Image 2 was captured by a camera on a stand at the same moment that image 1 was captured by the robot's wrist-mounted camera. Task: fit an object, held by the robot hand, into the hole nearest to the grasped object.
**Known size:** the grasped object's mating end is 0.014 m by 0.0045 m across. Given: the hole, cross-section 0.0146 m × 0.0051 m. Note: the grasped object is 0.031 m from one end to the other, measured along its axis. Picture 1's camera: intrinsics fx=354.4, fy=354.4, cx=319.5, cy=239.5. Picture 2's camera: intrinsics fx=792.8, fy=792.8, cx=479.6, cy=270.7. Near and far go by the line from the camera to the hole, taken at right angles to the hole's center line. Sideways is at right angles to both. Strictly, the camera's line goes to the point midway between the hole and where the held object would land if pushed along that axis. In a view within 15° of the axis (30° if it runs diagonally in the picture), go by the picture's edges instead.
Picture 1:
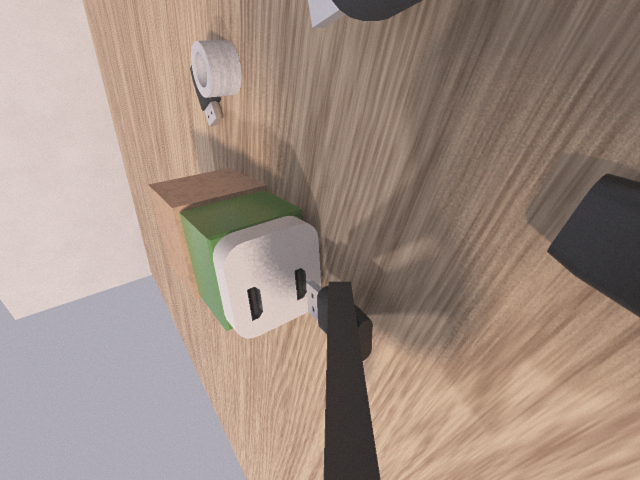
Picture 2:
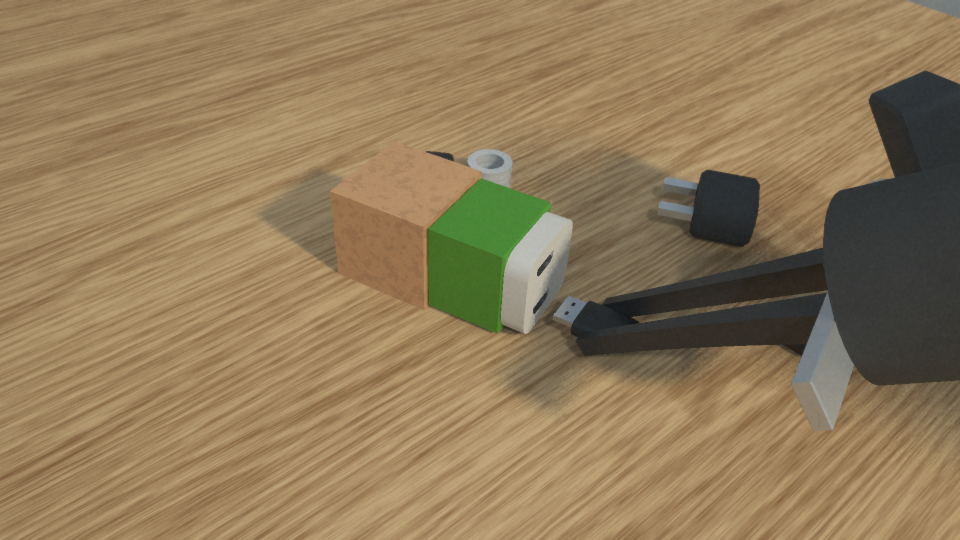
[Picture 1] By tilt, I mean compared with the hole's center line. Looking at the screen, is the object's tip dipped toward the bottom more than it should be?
No
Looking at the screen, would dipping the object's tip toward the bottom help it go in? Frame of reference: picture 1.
Yes
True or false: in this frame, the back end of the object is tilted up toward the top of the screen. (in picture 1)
False
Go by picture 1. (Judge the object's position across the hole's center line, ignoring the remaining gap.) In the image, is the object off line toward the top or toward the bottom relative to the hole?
Toward the bottom
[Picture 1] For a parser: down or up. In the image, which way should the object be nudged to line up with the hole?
up
